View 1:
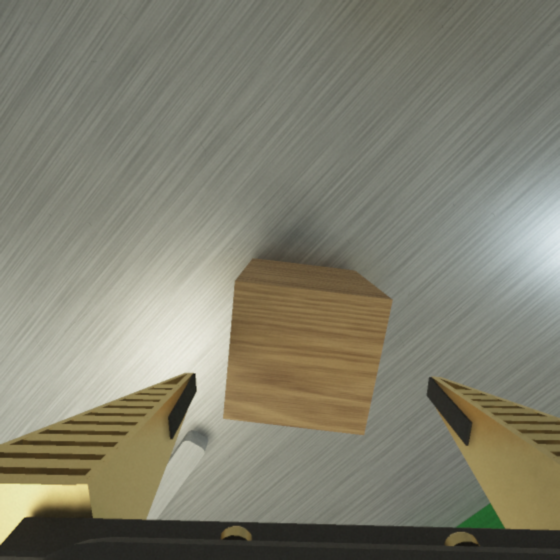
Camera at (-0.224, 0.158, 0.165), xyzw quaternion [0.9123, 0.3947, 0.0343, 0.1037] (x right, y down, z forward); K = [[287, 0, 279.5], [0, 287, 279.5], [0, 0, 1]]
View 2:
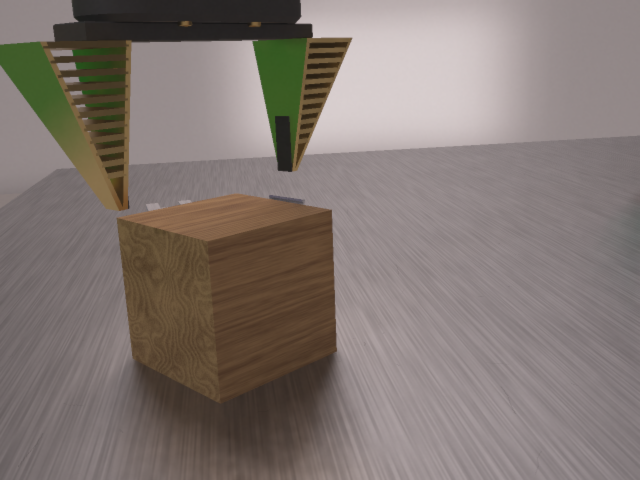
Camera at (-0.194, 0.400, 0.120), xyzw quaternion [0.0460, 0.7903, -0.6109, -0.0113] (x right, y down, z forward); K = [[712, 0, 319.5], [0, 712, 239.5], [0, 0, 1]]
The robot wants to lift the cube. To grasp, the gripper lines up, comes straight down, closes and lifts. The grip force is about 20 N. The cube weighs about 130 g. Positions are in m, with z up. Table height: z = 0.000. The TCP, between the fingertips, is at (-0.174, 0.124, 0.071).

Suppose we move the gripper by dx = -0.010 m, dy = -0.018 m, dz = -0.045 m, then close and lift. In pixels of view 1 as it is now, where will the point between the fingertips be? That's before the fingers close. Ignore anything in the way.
(264, 343)

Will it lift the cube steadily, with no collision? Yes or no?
No

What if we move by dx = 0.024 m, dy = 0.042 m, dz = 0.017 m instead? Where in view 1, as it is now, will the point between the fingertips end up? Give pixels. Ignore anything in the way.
(476, 382)

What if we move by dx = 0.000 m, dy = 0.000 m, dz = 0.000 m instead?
(311, 384)

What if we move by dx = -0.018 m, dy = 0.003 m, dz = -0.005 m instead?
(283, 339)

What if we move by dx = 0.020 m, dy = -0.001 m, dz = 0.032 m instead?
(368, 503)

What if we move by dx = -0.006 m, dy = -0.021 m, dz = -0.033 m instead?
(264, 364)

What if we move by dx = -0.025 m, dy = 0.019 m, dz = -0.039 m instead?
(297, 277)
